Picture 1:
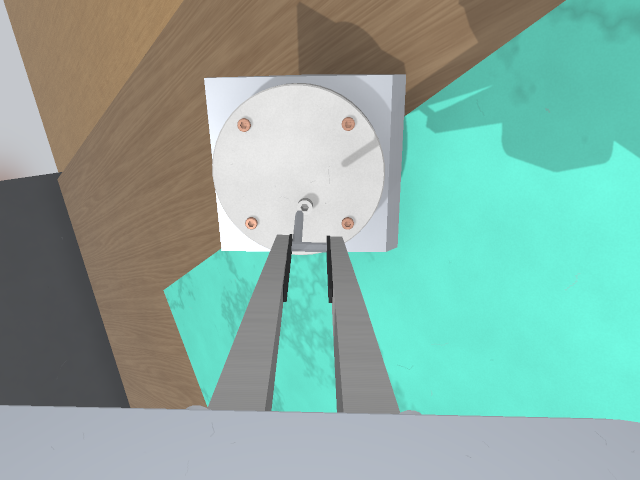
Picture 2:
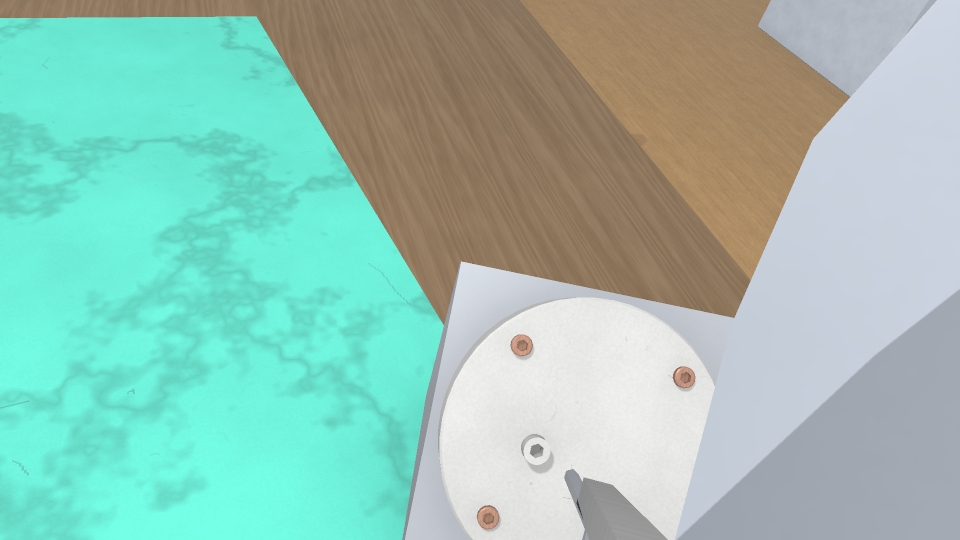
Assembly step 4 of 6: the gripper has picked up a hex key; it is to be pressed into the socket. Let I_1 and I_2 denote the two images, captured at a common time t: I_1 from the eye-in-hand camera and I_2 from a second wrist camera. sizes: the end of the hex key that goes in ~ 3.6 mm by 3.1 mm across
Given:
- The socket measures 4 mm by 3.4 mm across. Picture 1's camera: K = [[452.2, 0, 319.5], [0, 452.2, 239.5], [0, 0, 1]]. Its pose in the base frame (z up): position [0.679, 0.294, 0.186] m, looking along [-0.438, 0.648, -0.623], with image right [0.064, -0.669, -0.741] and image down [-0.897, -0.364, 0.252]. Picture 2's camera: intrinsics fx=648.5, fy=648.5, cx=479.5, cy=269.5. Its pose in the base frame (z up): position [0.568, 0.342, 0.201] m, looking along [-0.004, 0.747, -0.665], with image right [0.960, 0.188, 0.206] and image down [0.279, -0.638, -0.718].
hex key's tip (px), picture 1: (299, 213)
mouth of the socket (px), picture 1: (304, 207)
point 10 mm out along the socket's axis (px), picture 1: (302, 214)
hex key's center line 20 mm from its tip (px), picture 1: (297, 233)
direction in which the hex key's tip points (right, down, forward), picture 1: [-0.01, -0.44, 0.90]
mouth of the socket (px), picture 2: (537, 451)
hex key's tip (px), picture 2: (571, 475)
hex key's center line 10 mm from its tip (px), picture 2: (577, 489)
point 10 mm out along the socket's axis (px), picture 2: (544, 460)
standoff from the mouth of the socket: 22.6 mm
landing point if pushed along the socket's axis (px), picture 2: (551, 453)
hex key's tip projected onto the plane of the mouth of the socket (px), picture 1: (304, 199)

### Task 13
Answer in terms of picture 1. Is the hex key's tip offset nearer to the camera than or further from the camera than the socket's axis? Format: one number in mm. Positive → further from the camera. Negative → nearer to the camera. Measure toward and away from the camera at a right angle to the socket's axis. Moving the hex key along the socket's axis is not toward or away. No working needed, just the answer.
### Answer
-3.9

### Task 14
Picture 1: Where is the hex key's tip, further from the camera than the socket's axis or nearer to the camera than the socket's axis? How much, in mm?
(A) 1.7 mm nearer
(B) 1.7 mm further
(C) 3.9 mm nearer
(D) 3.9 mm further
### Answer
C

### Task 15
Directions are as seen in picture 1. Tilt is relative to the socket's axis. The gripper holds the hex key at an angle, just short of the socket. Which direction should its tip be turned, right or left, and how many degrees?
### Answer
Right, 5 degrees

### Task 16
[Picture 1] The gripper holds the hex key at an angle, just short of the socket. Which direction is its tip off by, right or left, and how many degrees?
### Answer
Left, 5 degrees

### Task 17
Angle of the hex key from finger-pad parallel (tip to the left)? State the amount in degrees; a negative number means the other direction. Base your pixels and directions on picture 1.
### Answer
0

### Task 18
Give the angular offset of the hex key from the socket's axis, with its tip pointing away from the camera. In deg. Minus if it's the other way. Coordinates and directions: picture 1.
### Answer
-4

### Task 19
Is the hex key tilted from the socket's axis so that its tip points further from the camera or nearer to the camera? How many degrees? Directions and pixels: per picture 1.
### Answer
4° nearer
